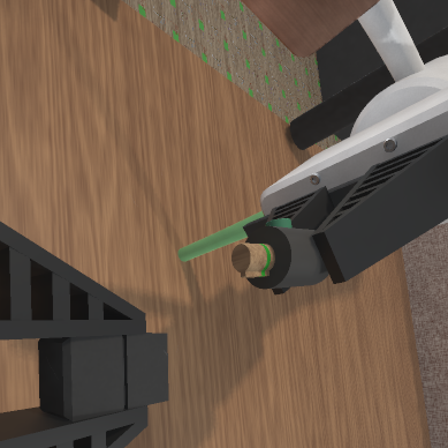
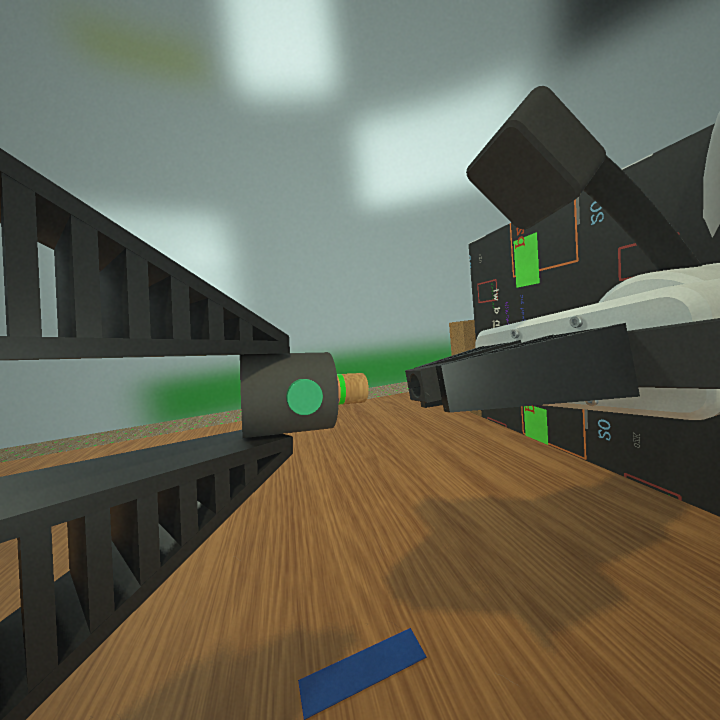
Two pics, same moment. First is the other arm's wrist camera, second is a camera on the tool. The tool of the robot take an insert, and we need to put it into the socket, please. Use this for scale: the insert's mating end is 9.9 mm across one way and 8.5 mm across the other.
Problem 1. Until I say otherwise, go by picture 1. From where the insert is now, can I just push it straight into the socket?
Not yet. Swing the insert's back end 6.3 deg down in the image and 7.2 deg away from the camera, pivoting on its tip. Roll it 4.5 deg counterclockwise, as seen from its back end. Move the insert 29 mm down in the image and 4 mm away from the camera. Then guide it straight in.
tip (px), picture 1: [240, 258]
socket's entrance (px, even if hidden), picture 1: [152, 364]
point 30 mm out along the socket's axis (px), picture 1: [232, 355]
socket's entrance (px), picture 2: [414, 385]
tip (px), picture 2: [363, 387]
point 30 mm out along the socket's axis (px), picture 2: [341, 401]
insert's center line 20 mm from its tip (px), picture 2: [293, 392]
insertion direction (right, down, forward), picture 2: [0.95, -0.17, 0.25]
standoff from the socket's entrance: 28 mm
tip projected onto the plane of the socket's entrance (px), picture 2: [449, 370]
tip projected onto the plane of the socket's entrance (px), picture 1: [164, 243]
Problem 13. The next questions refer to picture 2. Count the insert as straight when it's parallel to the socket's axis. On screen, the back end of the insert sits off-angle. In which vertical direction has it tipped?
Up
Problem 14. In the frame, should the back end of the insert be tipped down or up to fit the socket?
down
